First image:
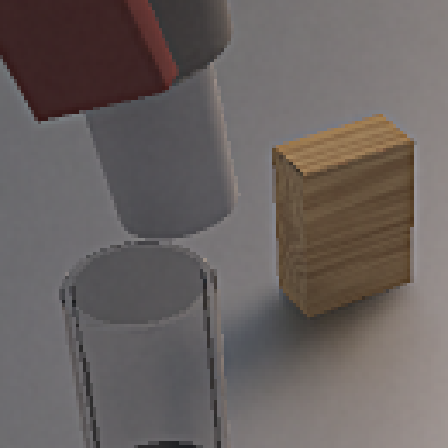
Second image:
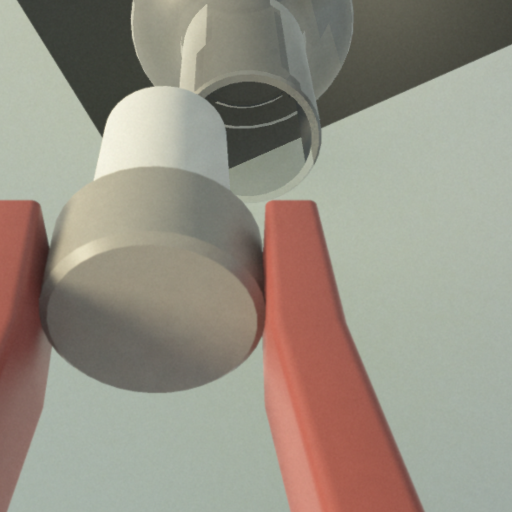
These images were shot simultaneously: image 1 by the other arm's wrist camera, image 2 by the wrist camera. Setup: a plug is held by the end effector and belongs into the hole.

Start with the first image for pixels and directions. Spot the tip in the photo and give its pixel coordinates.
[179, 205]
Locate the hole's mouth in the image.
[138, 284]
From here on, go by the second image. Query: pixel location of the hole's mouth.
[248, 140]
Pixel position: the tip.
[165, 138]
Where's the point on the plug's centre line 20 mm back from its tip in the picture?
[158, 233]
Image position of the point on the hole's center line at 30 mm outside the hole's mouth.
[254, 255]
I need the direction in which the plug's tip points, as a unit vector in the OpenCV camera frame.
[0.00, -0.64, 0.76]
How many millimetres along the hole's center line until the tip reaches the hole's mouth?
5.3 mm
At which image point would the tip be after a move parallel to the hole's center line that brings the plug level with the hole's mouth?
[167, 122]
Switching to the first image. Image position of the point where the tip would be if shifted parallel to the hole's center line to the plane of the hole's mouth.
[182, 238]
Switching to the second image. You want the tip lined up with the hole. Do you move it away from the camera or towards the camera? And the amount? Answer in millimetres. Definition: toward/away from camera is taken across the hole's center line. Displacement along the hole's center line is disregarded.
2.5 mm away
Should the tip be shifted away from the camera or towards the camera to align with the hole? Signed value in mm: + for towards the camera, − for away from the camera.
-2.5
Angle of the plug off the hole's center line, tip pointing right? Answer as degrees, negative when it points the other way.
-1
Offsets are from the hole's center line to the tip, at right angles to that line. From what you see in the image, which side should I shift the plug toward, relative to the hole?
The right
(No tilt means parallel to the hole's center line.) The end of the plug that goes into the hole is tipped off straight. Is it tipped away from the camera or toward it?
toward
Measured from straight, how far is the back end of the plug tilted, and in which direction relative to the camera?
9°, away from the camera
